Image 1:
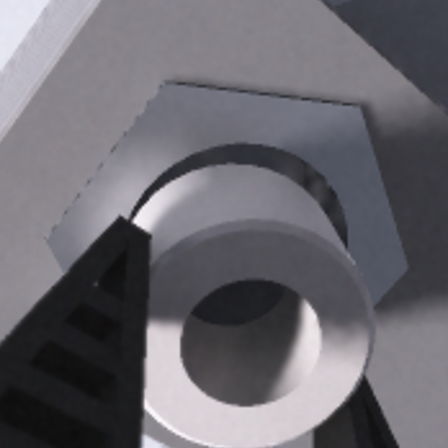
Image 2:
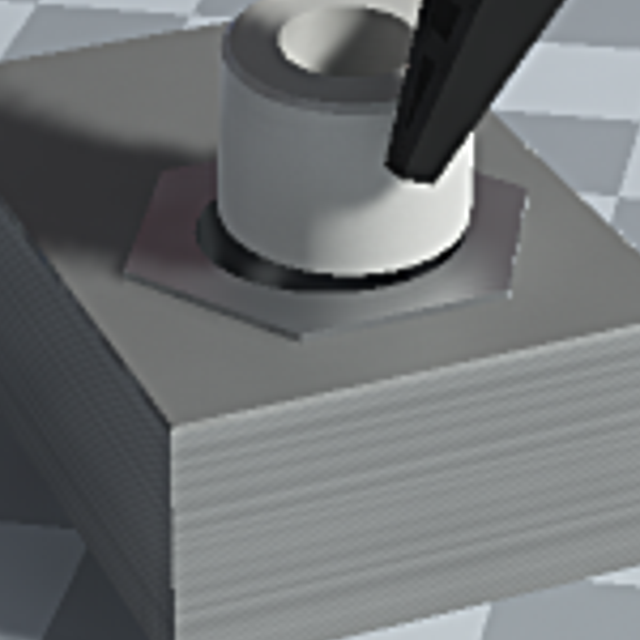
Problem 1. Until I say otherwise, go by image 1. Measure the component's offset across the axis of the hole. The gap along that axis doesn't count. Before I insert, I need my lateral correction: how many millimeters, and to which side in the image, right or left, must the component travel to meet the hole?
2 mm, right
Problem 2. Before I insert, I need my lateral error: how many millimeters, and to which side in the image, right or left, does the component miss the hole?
2 mm, left
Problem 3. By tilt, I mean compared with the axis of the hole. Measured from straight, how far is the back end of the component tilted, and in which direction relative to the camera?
5°, toward the camera
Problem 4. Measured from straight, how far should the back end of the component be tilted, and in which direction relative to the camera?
5°, away from the camera
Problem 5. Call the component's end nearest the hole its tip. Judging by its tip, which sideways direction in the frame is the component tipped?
Right
